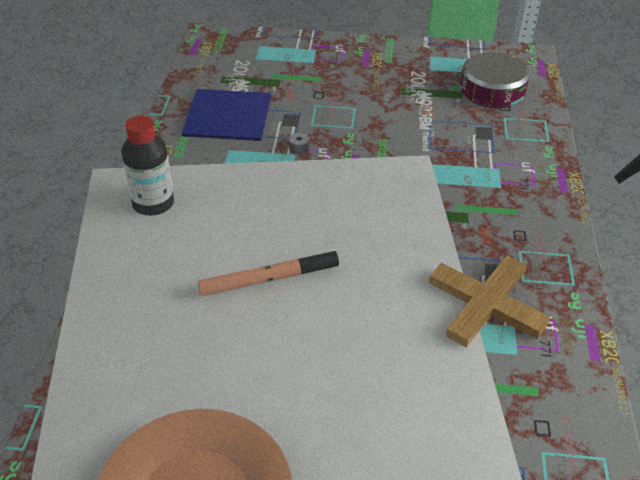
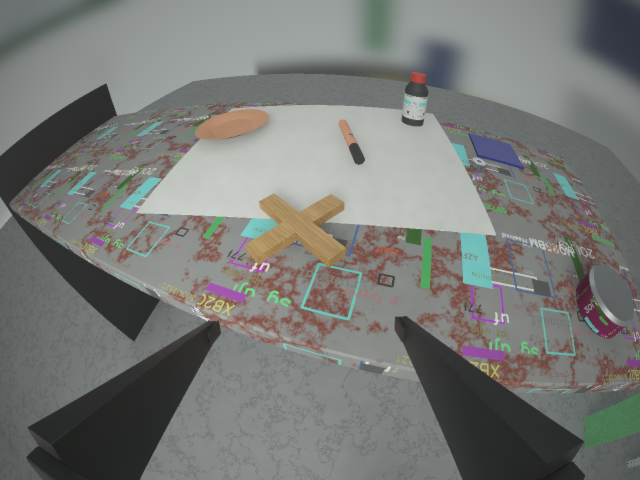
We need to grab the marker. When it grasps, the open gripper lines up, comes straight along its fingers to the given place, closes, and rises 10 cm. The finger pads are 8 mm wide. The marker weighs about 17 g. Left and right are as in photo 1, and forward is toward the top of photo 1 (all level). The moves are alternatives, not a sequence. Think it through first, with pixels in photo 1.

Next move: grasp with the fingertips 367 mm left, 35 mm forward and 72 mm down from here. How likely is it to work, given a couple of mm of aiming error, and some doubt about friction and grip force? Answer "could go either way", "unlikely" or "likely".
Open fingertips: (252, 209) and (267, 270)
Their height above the table: 5 mm
Way in: a finger hits the marker at (286, 263).
Answer: unlikely

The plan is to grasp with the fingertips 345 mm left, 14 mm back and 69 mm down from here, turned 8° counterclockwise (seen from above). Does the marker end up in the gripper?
Open fingertips: (263, 241) and (293, 304)
Their height above the table: 8 mm
Way in: clear.
The fingers overlap it by 18 mm from their tips.
Width at the pads: 15 mm
Once gripped, the pads press on it head-on.
Weight: about 17 g
Center of mass: (269, 273)
The pads can hold that.
Answer: Yes.

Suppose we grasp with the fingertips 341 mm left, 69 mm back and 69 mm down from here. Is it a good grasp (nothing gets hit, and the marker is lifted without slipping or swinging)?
Open fingertips: (272, 278) and (290, 352)
Their height above the table: 7 mm
Way in: a finger hits the marker at (287, 266).
Answer: No

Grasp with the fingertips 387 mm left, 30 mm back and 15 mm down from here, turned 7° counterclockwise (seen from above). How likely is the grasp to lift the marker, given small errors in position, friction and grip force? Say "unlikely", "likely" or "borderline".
Open fingertips: (218, 211) and (245, 277)
Their height above the table: 61 mm
Way in: clear.
Between the pads: nothing. They close 55 mm to the side of it.
Answer: unlikely
